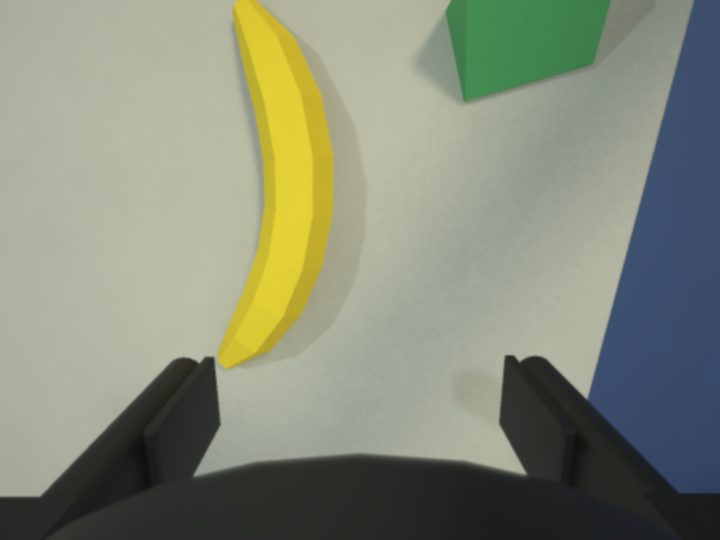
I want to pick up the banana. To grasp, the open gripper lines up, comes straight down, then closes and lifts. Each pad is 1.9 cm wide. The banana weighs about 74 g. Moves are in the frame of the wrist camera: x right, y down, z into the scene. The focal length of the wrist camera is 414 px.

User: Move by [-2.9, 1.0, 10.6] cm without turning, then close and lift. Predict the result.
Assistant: A finger hits the banana on the way in.
